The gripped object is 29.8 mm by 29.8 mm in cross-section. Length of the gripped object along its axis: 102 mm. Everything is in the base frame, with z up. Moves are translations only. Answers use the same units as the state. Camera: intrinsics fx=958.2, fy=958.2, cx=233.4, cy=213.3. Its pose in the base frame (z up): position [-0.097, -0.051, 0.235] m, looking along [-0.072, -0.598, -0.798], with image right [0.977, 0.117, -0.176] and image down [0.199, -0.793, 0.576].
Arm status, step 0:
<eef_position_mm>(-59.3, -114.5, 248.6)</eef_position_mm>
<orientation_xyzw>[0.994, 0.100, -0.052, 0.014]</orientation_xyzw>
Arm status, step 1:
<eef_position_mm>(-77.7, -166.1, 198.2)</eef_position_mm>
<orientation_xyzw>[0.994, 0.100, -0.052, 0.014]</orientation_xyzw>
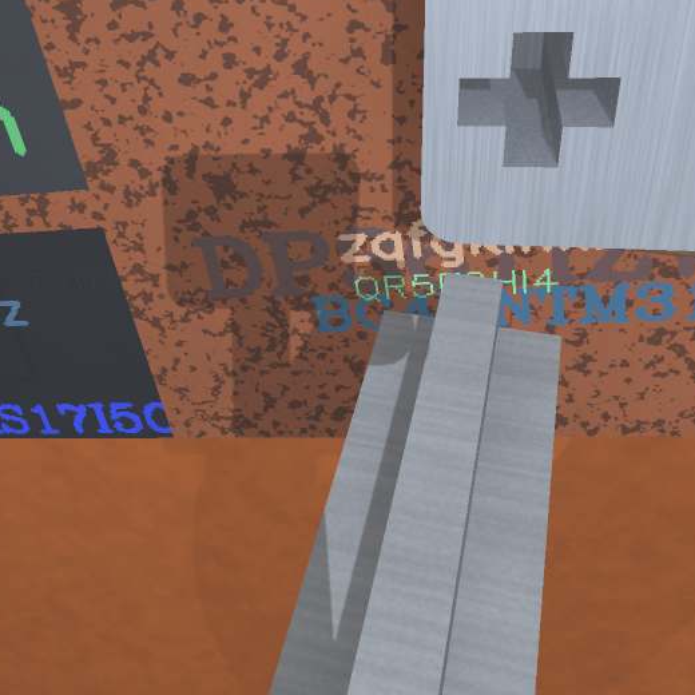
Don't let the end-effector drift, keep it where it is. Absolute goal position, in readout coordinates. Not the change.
(-77.7, -166.1, 198.2)
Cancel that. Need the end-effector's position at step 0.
(-59.3, -114.5, 248.6)
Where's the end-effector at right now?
(-77.7, -166.1, 198.2)
